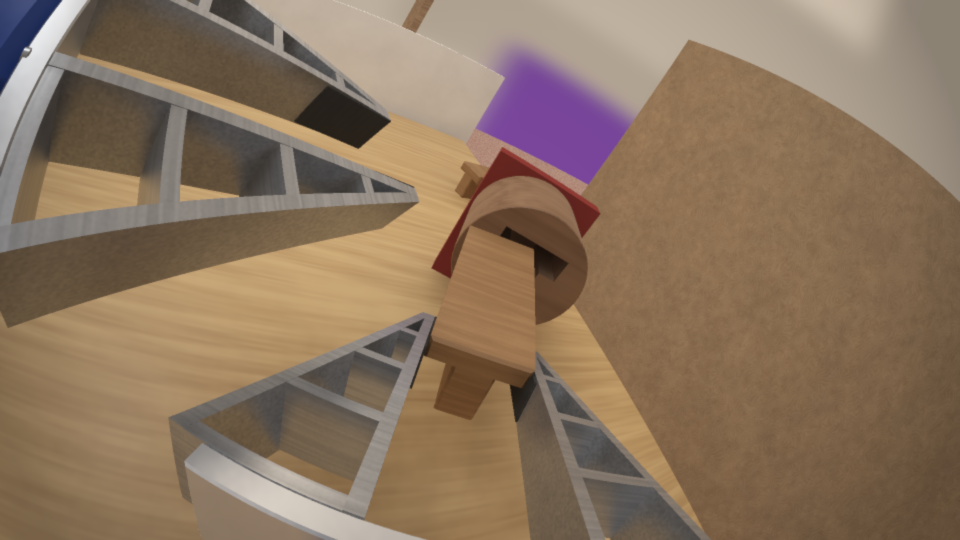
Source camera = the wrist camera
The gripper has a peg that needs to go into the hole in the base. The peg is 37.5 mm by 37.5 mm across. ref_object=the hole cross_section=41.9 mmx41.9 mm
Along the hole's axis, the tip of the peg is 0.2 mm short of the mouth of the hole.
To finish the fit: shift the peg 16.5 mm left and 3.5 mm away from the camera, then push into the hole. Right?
Not yet. That move goes the wrong way. Turn the peg 10° clockwise, as seen from its tail end. Shift the peg 16.5 mm right and 3.5 mm away from the camera. Then slide it straight in.
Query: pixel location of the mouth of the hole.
x=518, y=272
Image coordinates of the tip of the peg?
x=490, y=263
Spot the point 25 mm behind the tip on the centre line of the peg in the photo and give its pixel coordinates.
x=486, y=286
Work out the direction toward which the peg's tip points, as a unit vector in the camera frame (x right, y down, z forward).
[0.12, -0.49, 0.86]
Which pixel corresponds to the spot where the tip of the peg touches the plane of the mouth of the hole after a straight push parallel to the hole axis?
x=490, y=263
